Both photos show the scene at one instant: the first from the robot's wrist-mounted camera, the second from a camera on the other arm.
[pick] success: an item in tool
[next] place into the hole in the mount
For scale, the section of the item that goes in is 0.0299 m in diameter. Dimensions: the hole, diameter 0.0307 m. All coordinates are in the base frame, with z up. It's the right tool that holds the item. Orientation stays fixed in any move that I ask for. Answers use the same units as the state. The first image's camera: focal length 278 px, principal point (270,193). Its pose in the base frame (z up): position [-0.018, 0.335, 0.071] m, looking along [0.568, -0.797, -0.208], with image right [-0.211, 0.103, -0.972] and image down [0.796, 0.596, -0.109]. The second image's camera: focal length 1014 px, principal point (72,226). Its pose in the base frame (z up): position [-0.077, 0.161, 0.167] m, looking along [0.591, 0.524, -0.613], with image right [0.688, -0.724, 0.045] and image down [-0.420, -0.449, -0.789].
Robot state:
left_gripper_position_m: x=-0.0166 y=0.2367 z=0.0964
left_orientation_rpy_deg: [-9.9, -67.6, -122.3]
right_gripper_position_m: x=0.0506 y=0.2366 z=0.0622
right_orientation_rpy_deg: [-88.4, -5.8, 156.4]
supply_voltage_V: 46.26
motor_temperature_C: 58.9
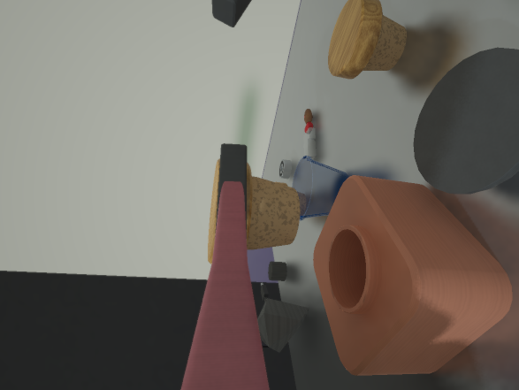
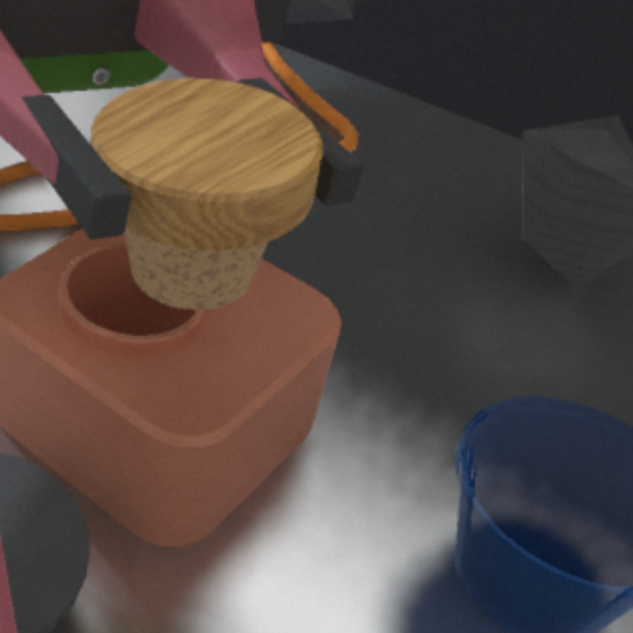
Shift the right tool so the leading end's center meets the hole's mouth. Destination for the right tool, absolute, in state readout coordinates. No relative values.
x=0.0584 y=0.2561 z=0.0401

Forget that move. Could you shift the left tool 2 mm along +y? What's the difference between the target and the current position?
x=0.0000 y=0.0020 z=0.0000
